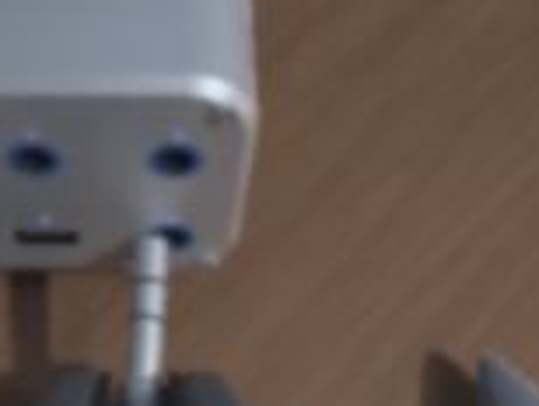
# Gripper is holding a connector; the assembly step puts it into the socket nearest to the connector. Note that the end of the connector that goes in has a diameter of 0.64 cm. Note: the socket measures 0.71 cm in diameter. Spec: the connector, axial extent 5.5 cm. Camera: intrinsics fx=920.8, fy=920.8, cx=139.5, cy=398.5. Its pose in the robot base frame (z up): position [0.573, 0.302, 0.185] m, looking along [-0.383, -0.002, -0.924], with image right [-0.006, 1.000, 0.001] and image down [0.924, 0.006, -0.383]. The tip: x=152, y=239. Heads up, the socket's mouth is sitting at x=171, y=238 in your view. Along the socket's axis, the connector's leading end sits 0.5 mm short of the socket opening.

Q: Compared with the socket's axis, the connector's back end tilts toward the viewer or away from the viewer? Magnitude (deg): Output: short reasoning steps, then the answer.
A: Tip at x=152, y=239
30 mm back along its center line: x=143, y=386
If it were straight, that would be at x=152, y=378
The difference has a component of 9.6 px away from the viewer
At about 2.13 px/mm, that's 9.6 / 2.13 = 4.5 mm
Its back end leans asin(4.5 / 30) = 9° that way, so its tip points toward the viewer
Answer: 9° away

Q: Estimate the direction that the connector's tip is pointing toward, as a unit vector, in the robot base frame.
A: [-0.99, 0.06, 0.15]

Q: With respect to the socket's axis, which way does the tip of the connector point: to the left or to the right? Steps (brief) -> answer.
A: Tip at x=152, y=239
30 mm back along its center line: x=143, y=386
If it were straight, that would be at x=152, y=378
The difference has a component of 10.0 px to the left
At about 5.33 px/mm, that's 10.0 / 5.33 = 1.9 mm
Its back end leans asin(1.9 / 30) = 4° that way, so its tip points to the right
Answer: Right

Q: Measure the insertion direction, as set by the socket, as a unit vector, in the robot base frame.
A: [-1.00, 0.00, 0.00]

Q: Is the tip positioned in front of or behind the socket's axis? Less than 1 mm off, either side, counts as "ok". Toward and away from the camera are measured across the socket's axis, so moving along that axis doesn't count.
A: ok

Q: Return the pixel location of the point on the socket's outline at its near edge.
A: x=171, y=228

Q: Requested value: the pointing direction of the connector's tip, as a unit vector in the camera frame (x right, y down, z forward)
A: [0.06, -0.97, 0.24]

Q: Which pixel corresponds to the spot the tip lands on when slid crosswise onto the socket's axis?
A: x=171, y=240
